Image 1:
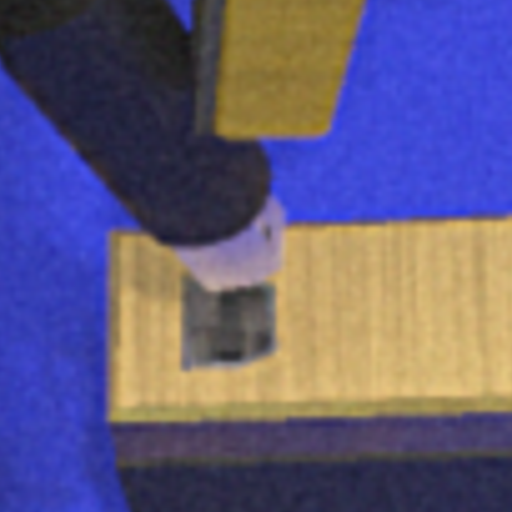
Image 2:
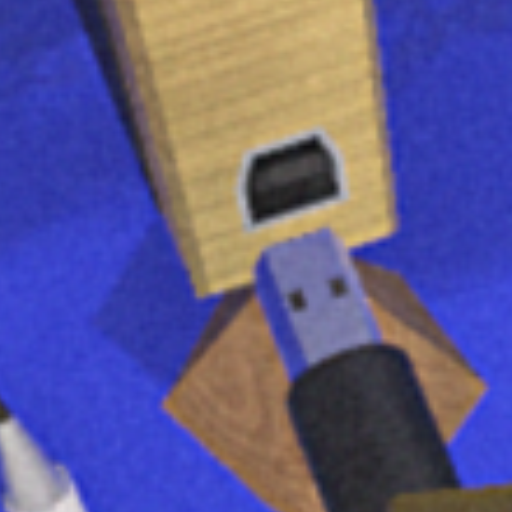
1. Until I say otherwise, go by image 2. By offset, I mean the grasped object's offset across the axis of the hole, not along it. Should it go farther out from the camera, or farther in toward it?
Farther out from the camera, 2.5 mm.
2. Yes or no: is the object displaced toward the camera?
Yes
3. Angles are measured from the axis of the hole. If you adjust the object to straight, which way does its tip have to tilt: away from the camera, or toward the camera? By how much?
Away from the camera, 16 degrees
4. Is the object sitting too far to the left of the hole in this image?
Yes
